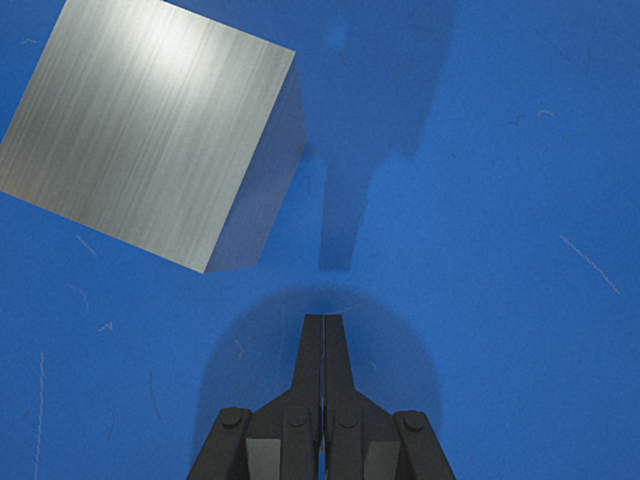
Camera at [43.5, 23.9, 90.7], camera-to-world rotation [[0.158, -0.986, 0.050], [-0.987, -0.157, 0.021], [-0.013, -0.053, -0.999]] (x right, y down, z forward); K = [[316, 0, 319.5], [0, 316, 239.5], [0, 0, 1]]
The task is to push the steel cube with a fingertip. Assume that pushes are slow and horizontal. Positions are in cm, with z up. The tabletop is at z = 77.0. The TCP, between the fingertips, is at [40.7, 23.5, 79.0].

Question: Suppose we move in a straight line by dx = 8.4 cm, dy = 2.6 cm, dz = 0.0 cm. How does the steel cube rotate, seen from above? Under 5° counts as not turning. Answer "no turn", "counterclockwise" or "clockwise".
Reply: counterclockwise
